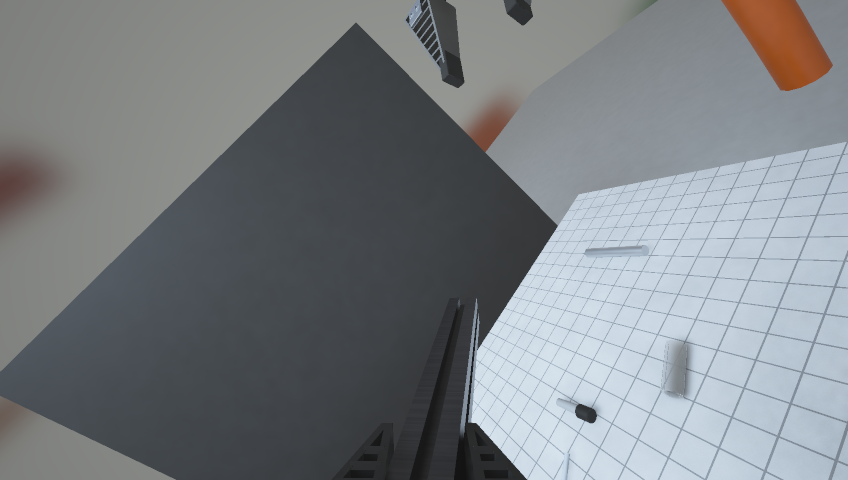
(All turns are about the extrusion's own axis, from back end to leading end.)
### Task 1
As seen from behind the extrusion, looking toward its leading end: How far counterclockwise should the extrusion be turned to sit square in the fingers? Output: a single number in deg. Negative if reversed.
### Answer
-7
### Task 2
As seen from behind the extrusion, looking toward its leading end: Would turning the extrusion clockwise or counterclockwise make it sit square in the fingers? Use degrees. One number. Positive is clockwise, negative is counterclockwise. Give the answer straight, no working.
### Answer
+7
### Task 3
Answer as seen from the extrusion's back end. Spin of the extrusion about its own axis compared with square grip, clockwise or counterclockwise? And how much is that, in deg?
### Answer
counterclockwise, 7 deg
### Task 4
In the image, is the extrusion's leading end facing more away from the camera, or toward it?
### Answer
away
